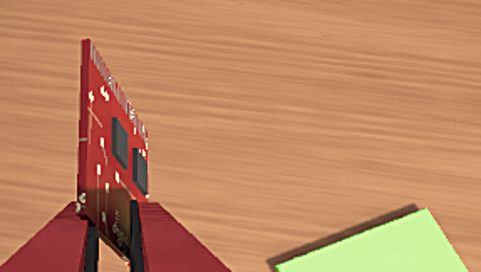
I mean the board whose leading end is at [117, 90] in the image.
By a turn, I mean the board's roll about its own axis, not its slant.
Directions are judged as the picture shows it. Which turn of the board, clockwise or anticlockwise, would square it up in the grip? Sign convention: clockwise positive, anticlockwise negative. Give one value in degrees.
18

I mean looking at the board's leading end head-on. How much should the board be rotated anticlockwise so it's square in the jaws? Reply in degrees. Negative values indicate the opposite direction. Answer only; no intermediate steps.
18
